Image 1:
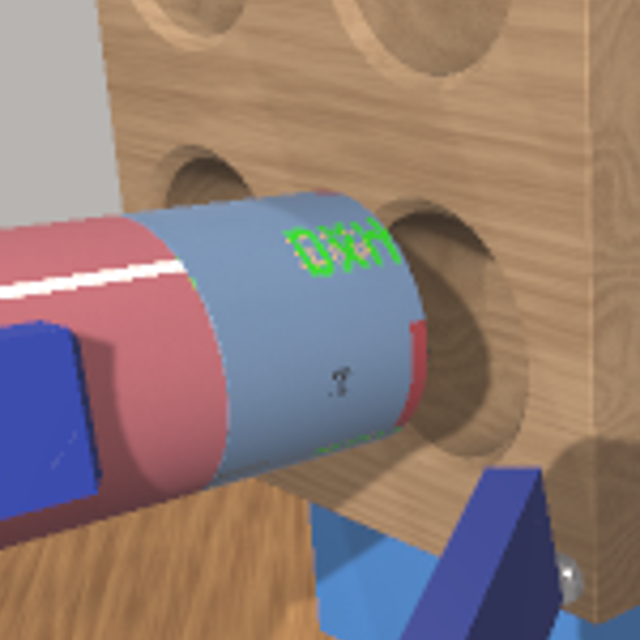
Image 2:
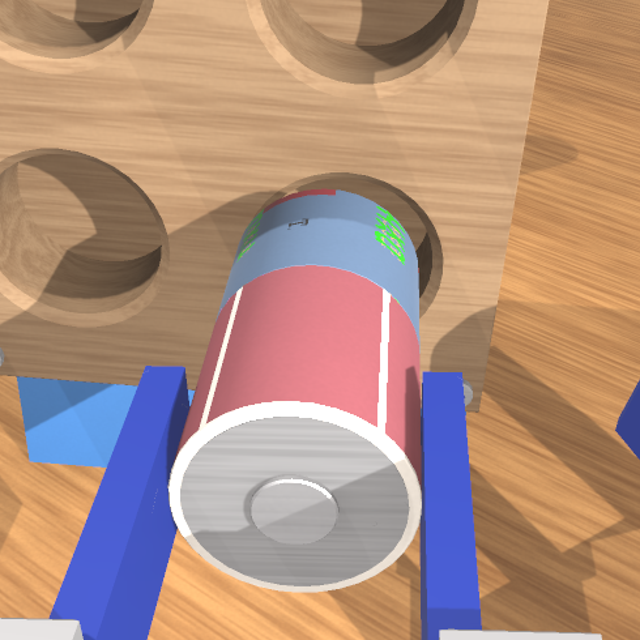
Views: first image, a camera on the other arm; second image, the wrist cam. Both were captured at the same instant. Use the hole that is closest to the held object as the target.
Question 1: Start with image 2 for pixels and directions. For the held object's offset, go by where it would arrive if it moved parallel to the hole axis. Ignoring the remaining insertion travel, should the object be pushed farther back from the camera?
Yes.
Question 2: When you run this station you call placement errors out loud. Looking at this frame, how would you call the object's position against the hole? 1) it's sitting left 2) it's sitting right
1
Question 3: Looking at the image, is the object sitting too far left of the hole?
Yes
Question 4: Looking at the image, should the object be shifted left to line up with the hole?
No
